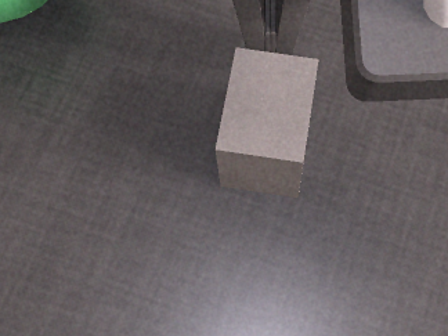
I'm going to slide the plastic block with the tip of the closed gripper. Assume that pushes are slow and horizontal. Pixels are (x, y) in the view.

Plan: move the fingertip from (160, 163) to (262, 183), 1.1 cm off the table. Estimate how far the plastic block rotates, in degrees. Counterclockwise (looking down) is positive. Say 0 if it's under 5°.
50
